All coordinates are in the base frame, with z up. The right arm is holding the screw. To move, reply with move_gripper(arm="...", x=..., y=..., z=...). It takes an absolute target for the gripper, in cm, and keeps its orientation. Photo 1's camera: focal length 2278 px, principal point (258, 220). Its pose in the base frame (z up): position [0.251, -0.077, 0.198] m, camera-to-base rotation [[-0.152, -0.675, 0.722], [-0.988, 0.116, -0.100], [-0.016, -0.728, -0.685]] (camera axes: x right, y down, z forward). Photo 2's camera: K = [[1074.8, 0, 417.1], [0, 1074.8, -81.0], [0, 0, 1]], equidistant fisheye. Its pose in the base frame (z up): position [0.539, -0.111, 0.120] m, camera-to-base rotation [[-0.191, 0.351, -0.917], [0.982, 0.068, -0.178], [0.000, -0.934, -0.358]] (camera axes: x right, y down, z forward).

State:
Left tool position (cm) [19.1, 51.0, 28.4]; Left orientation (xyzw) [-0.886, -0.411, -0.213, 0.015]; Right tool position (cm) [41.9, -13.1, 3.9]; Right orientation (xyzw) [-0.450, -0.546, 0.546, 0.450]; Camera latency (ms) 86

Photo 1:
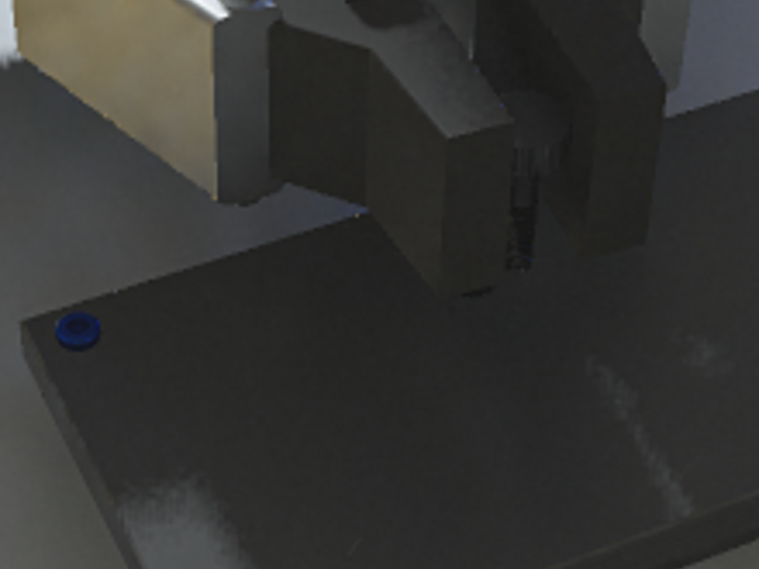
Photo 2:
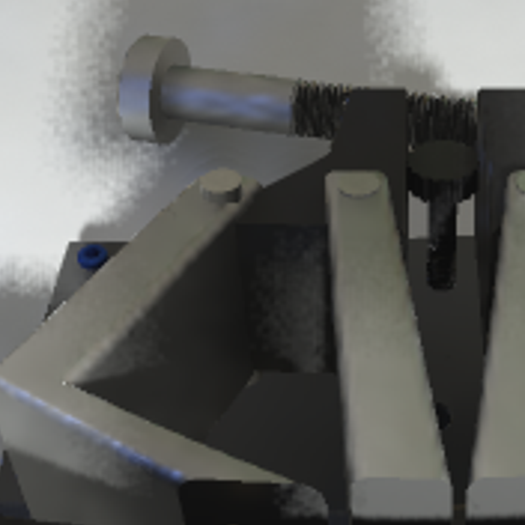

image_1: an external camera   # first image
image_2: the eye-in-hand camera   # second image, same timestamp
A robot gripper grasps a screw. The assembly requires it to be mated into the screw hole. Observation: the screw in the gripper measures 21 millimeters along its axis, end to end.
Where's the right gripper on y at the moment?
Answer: -13.1

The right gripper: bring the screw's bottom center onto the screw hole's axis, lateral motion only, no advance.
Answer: move_gripper(arm="right", x=43.1, y=-13.0, z=3.9)
